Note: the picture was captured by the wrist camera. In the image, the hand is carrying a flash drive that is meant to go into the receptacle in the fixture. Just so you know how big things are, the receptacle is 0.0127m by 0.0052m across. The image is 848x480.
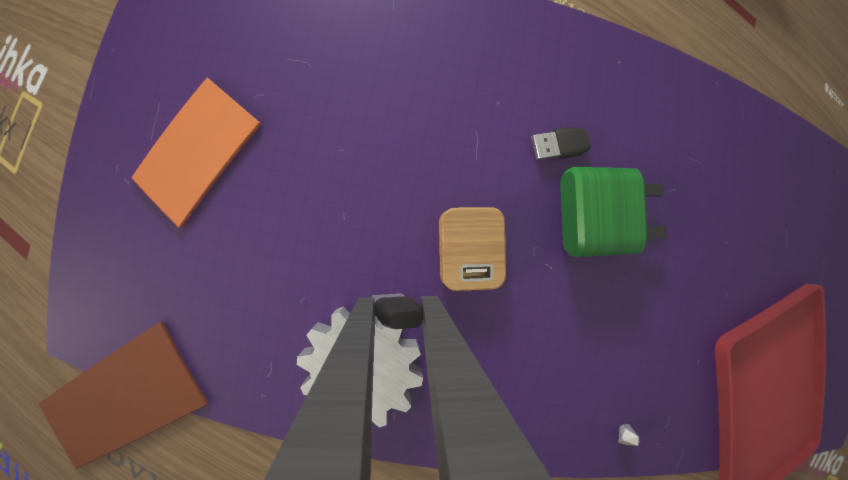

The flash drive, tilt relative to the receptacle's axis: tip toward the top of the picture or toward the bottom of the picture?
up

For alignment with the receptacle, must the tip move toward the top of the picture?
yes

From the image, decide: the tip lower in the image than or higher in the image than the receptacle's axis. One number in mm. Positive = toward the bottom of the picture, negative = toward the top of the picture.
8

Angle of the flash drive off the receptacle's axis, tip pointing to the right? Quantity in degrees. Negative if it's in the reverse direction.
-13

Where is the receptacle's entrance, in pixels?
[476, 272]

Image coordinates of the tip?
[387, 299]

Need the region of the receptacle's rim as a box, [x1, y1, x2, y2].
[462, 266, 490, 278]

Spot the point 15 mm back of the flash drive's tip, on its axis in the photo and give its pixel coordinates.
[395, 309]

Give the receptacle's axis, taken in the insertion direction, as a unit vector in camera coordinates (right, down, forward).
[-0.07, 0.00, 1.00]

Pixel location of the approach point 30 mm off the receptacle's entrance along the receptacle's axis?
[491, 278]

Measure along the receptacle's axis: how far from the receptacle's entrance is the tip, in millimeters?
Can't tell exactly from nearly end-on: probably 16 to 37 mm. A look from the side would help.

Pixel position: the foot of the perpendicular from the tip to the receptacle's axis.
[488, 277]

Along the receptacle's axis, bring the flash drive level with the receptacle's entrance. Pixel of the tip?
[388, 292]
